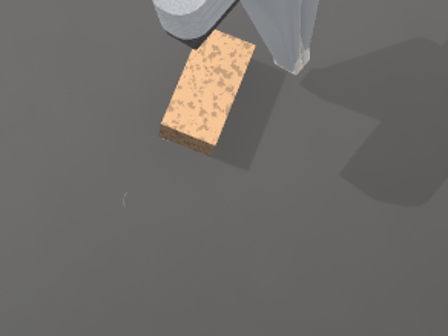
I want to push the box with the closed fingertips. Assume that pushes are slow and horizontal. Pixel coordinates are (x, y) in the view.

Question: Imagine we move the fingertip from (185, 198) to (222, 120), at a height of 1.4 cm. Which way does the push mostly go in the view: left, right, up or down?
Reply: up

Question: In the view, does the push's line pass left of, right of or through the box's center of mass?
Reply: Right of it

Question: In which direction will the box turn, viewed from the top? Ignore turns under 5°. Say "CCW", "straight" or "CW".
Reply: CCW
